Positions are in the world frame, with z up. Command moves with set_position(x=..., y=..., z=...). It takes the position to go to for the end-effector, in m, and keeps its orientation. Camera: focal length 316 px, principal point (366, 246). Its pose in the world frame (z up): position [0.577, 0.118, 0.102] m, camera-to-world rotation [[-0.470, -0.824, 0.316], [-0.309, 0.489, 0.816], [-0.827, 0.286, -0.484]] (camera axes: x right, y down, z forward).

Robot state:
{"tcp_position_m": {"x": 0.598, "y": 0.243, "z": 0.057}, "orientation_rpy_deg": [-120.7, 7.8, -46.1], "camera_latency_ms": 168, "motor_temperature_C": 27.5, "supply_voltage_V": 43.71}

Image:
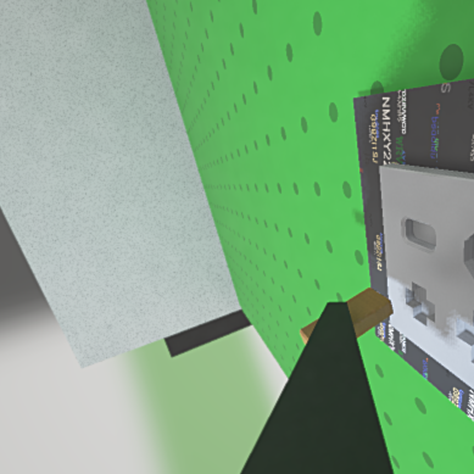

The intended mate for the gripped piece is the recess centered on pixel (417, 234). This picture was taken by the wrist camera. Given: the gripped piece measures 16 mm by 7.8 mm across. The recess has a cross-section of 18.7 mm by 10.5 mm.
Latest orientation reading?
[-120.7, 7.8, -46.1]

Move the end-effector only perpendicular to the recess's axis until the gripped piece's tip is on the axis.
set_position(x=0.613, y=0.224, z=0.057)

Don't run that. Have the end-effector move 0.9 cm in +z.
set_position(x=0.598, y=0.243, z=0.066)
